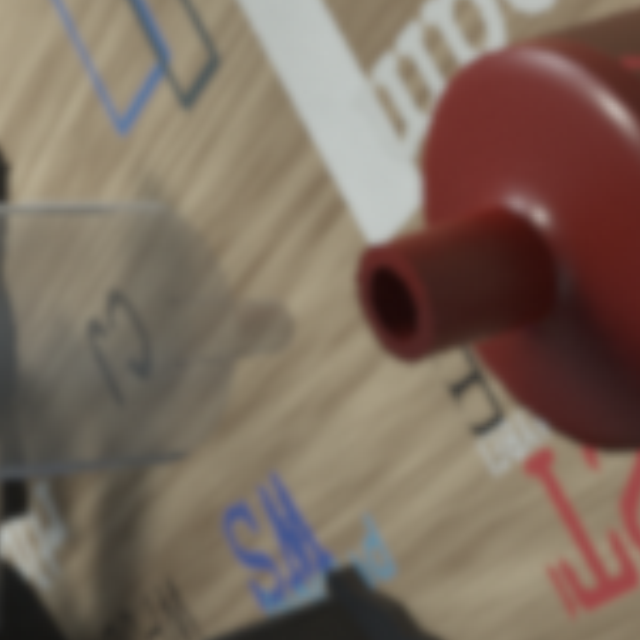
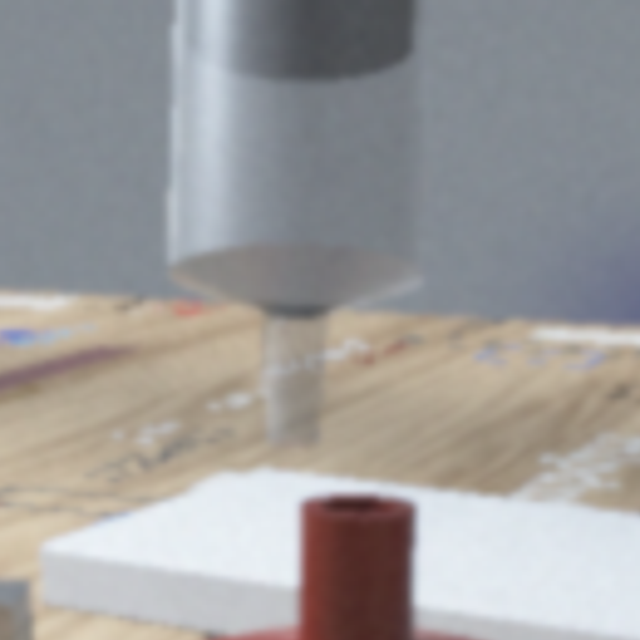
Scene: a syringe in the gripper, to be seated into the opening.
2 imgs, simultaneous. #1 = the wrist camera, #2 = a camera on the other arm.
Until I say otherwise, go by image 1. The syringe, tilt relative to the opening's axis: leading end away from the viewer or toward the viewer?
Away
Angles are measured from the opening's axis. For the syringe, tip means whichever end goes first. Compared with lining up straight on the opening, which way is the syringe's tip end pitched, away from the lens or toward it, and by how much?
Away from the lens, 17°
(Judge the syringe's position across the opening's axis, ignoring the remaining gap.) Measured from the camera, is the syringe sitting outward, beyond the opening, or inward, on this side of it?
Outward
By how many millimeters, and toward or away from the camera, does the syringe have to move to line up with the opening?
7.7 mm toward the camera.
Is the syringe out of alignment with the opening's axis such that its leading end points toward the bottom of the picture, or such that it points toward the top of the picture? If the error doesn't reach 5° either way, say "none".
Down
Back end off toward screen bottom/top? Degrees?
Toward screen top, 11°
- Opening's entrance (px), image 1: (393, 304)
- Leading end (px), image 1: (276, 326)
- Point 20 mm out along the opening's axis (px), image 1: (172, 376)
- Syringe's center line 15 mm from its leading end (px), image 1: (133, 333)
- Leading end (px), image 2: (292, 443)
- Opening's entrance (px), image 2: (358, 504)
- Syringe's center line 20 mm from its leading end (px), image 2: (297, 200)
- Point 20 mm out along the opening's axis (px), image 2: (362, 264)
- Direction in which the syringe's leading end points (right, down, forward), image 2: [-0.02, 0.99, -0.12]
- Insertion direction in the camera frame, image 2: [0.00, 0.97, 0.22]
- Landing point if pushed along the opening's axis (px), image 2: (291, 518)
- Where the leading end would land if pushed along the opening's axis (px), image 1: (340, 305)
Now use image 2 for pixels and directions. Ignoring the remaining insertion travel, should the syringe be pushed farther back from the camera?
Yes.
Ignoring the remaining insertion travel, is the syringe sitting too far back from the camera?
No.
